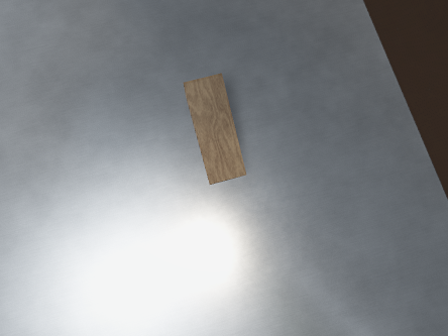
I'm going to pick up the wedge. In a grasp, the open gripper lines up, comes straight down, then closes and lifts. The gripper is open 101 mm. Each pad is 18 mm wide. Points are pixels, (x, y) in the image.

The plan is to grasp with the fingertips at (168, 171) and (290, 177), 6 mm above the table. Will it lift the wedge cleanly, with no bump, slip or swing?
No
